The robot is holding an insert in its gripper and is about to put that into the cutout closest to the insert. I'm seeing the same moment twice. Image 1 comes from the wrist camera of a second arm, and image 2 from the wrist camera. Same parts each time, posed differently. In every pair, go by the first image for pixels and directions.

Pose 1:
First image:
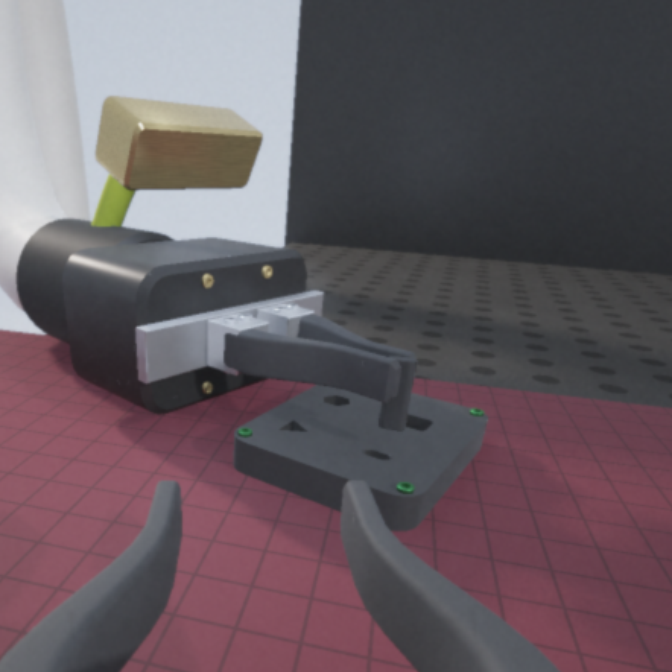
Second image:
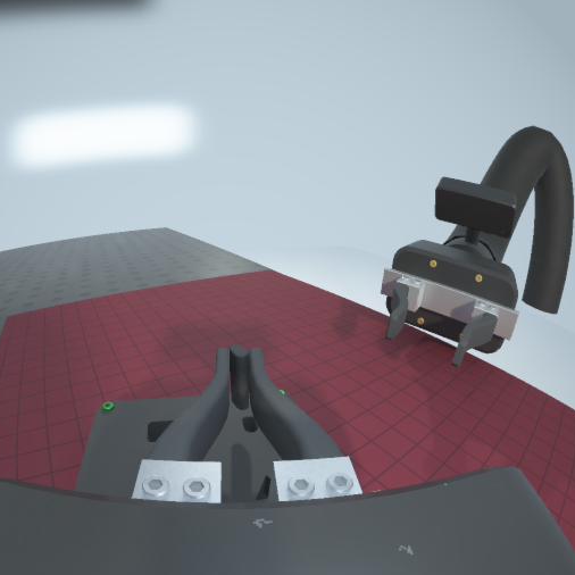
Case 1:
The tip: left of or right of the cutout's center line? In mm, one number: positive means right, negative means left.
3.2
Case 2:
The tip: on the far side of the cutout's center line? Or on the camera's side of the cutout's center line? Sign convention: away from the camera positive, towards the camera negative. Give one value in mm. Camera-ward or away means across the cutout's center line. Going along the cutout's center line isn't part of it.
3.1
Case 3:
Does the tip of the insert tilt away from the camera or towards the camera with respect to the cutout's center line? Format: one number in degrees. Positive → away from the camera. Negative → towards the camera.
-4
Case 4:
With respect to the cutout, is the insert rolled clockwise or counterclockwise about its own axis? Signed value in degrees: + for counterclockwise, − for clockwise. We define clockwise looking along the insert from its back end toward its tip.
18
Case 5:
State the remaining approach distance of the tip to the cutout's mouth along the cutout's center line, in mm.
9.5 mm

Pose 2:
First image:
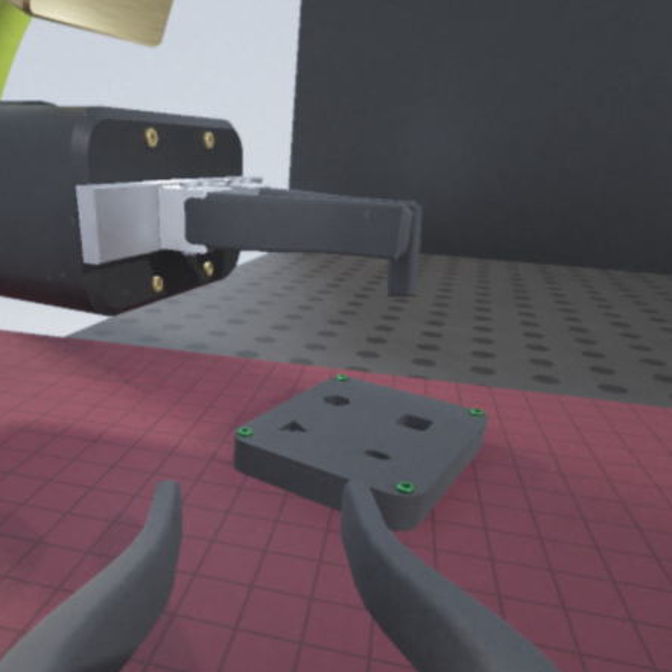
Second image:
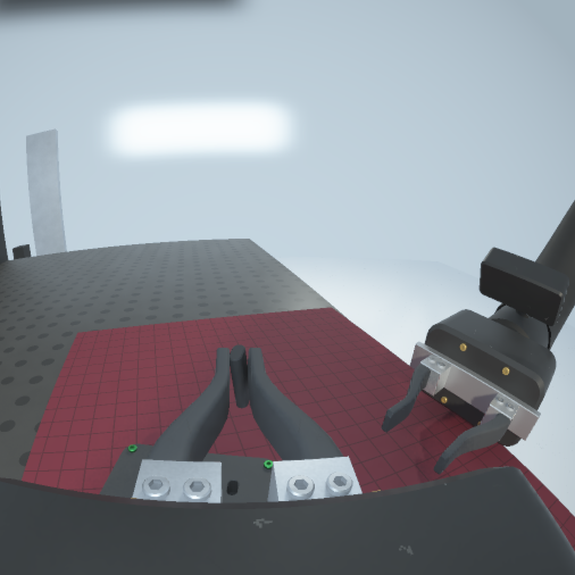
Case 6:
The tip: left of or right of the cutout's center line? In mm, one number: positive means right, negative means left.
-0.5
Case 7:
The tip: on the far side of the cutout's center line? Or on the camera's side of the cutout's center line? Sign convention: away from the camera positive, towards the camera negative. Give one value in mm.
-4.7
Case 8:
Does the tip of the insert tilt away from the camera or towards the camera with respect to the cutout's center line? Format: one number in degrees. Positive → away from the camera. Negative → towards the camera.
-9
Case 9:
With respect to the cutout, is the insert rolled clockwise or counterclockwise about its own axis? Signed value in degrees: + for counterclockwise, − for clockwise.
-9
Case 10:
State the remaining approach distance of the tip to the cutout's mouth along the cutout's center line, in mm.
55.9 mm

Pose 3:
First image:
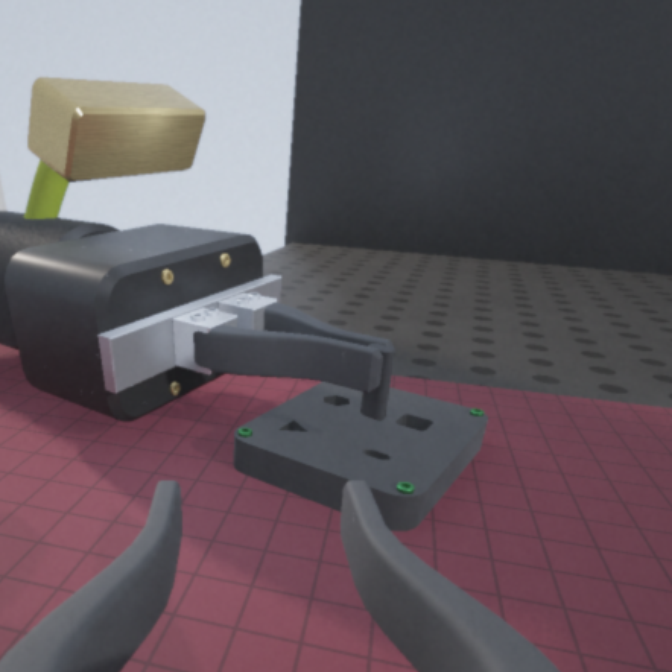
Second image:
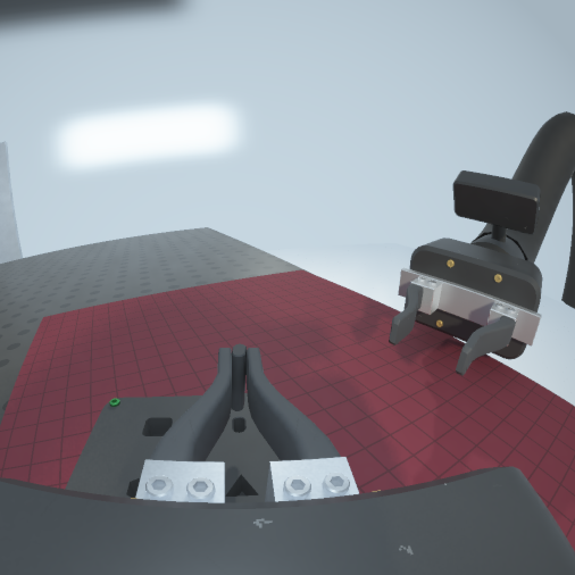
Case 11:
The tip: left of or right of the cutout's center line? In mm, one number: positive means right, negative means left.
-3.7
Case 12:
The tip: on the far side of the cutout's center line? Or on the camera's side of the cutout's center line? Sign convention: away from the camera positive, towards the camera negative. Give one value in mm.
1.3
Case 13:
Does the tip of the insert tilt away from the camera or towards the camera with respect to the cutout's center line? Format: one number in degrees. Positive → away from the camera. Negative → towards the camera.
3
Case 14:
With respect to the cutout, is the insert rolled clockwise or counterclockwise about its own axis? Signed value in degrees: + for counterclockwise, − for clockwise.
-9
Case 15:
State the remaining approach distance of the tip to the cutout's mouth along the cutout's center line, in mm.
13.8 mm

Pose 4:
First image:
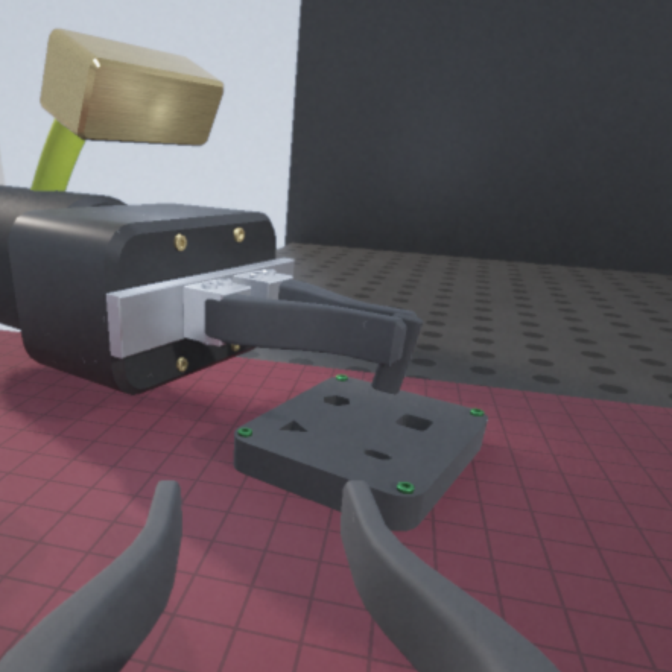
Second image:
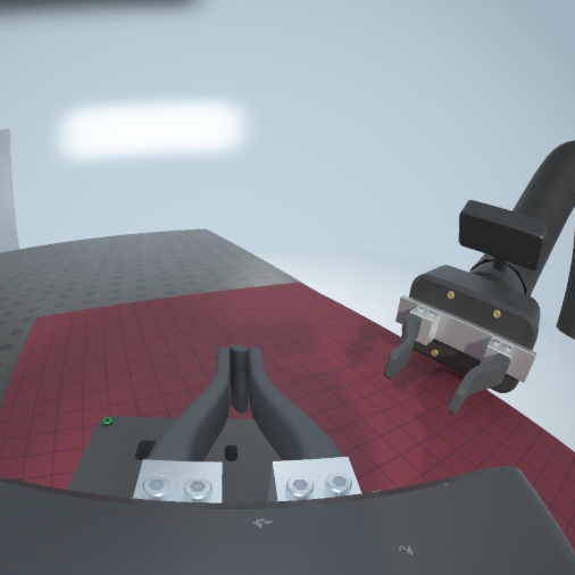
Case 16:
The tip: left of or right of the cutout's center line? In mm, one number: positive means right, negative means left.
-1.1
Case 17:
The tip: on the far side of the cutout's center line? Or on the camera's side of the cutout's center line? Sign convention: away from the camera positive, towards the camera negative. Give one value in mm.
-2.8
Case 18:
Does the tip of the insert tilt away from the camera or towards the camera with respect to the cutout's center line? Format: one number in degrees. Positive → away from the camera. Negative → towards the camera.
1
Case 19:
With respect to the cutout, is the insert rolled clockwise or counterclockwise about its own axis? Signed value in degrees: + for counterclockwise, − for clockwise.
22
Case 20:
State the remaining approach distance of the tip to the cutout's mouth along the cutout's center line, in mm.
25.2 mm

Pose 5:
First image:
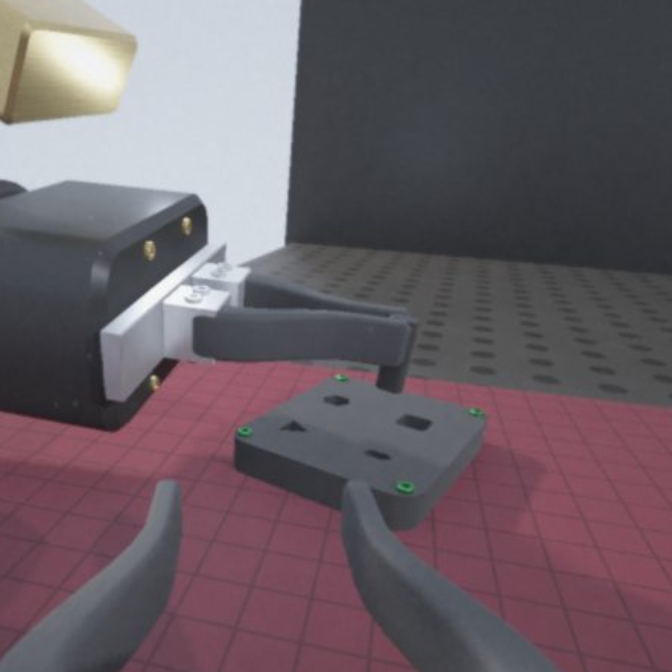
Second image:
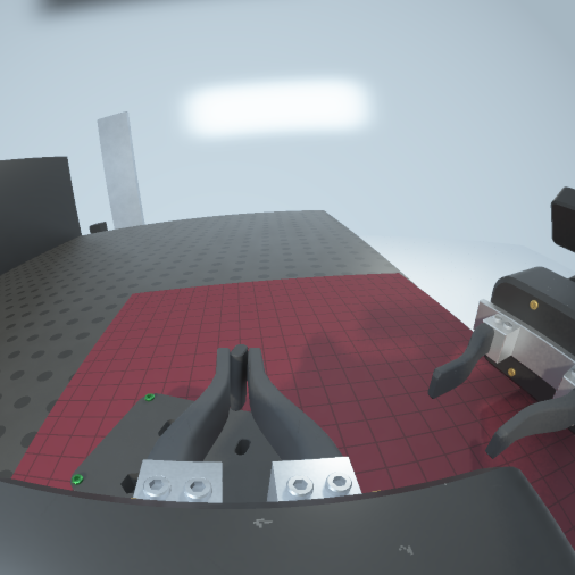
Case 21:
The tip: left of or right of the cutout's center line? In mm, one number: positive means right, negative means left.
0.2
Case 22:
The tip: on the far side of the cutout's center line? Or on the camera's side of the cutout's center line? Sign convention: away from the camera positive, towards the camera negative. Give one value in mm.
0.0
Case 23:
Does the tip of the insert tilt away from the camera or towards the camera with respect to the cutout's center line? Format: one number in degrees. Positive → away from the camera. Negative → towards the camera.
6
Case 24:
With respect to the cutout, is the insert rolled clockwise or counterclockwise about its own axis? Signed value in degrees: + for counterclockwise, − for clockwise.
0
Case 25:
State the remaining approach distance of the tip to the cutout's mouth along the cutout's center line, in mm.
24.6 mm

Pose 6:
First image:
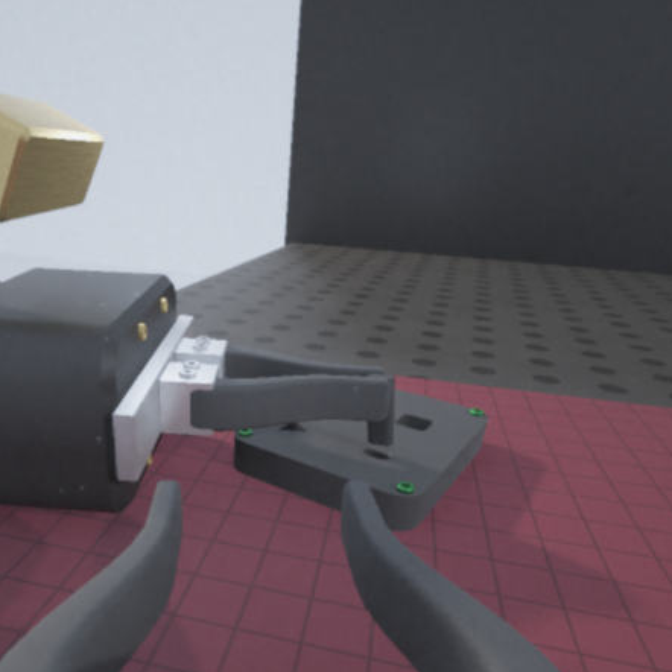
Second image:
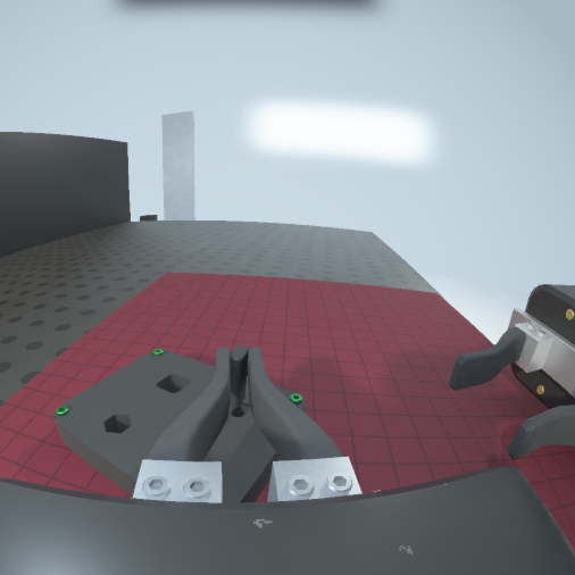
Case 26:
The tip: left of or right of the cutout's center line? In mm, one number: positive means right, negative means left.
0.3
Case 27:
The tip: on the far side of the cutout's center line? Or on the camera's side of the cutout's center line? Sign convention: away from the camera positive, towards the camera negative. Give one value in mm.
1.6
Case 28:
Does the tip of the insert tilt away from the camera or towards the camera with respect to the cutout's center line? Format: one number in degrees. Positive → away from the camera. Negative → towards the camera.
3
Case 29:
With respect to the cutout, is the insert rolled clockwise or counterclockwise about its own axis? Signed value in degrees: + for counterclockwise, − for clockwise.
7
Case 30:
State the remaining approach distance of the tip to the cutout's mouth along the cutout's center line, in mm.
3.9 mm
